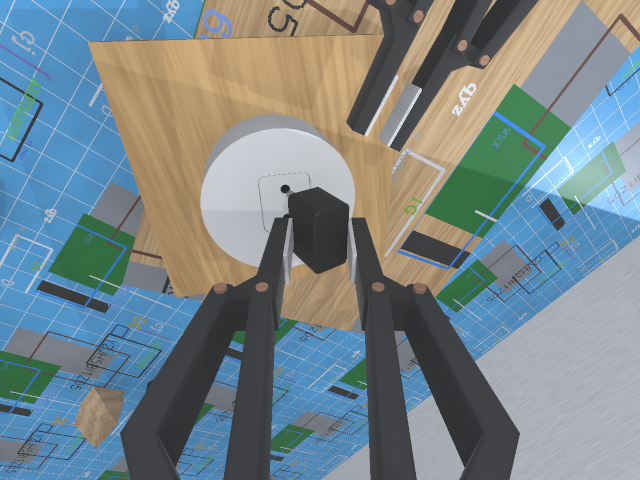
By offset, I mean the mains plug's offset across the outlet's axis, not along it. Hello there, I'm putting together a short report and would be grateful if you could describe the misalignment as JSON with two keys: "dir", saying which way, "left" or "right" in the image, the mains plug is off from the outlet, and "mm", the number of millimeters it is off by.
{"dir": "right", "mm": 1.3}
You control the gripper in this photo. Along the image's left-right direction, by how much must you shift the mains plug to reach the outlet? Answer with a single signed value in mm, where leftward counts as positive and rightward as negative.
+1.3 mm
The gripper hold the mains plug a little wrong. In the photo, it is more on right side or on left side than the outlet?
Right side
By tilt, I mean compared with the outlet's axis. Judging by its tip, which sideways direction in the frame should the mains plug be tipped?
Right
